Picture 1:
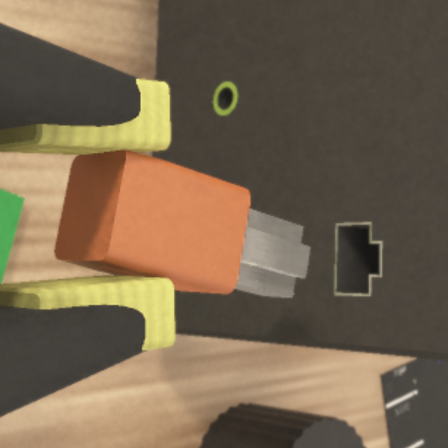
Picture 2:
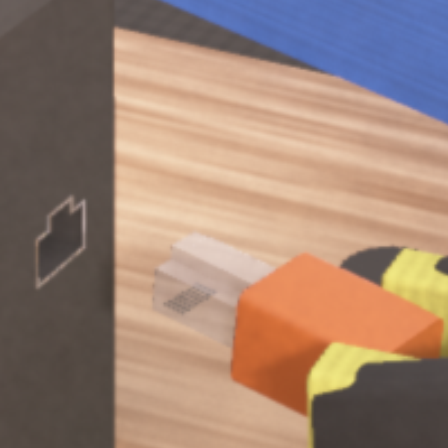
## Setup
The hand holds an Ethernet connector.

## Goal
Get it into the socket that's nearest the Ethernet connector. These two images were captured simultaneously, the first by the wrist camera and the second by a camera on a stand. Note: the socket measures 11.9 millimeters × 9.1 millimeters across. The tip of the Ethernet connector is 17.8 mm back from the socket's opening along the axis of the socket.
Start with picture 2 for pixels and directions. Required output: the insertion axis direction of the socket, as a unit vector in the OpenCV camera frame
[-0.90, -0.26, 0.34]

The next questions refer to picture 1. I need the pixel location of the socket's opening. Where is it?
(353, 259)

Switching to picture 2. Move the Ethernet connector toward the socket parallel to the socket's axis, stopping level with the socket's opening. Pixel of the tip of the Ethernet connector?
(65, 238)

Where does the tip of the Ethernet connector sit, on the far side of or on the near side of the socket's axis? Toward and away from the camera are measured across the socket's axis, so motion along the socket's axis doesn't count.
far side

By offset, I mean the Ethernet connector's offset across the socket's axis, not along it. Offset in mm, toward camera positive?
-1.0 mm

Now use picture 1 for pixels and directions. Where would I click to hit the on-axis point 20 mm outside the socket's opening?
(274, 252)

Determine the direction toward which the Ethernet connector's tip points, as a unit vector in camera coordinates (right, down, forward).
[0.79, 0.24, 0.56]

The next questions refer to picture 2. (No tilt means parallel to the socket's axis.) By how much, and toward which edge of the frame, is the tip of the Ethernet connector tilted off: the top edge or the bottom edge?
8.3° toward the top edge

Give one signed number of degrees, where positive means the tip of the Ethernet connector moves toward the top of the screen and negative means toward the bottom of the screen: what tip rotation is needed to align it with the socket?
-8.3

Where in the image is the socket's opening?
(60, 243)

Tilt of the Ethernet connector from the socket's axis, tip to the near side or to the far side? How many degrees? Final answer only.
5.3 degrees to the far side

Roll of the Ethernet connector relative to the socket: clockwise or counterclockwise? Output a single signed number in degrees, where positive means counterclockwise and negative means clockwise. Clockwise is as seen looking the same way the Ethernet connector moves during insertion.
-1.2

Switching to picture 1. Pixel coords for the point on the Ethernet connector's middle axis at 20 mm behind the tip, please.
(188, 234)

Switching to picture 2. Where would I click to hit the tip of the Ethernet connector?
(179, 271)

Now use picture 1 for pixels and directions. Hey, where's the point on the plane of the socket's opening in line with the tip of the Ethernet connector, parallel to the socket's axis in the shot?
(353, 266)

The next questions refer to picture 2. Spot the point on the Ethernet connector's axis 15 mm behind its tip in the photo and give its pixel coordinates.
(267, 314)

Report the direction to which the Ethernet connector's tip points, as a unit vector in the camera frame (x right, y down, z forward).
[-0.82, -0.38, 0.43]

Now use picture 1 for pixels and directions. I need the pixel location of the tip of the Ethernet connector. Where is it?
(284, 261)

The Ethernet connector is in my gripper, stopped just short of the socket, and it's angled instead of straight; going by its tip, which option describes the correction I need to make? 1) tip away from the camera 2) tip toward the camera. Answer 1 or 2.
1

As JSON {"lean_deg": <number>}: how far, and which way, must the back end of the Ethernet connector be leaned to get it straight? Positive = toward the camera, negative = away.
{"lean_deg": 4.4}
